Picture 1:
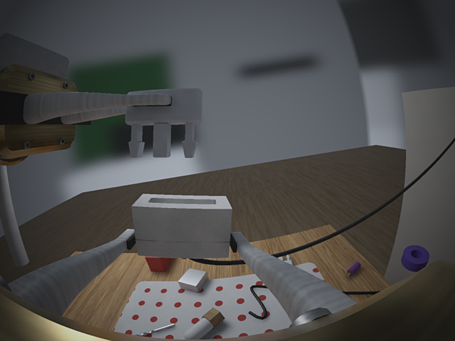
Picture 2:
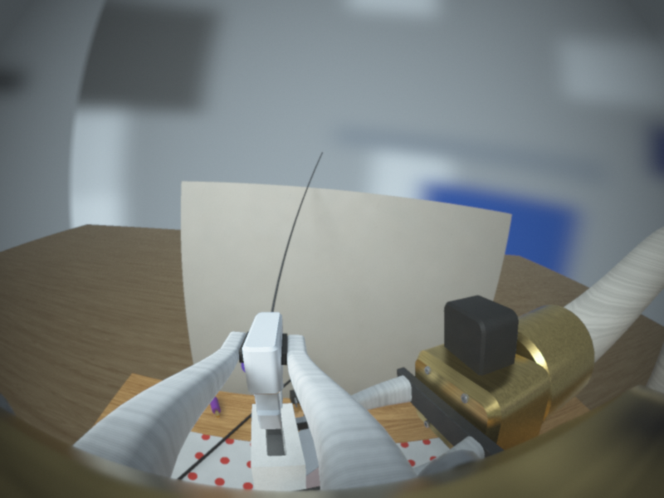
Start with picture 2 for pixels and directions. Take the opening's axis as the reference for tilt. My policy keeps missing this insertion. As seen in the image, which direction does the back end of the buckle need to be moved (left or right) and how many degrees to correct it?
Right, 3 degrees
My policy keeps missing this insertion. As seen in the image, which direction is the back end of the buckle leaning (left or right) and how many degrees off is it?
Left, 3 degrees
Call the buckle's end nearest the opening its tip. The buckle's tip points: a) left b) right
b
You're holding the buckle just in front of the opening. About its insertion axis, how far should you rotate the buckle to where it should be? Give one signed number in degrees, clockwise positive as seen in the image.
-5°
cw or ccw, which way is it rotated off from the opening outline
cw
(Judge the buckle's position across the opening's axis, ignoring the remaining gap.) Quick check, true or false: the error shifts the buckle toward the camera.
True
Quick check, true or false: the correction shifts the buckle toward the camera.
False
